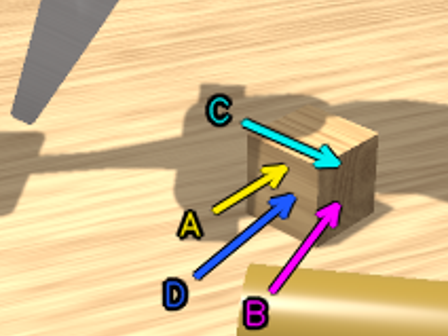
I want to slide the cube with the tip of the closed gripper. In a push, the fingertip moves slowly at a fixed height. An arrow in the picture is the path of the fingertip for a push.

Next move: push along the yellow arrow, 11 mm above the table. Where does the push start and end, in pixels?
From (215, 210) to (283, 168)

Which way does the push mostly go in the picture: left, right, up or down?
right

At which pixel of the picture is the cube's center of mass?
(311, 174)

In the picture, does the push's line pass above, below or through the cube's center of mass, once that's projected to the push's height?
Above it

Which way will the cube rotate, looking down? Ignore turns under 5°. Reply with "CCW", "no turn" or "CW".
CW
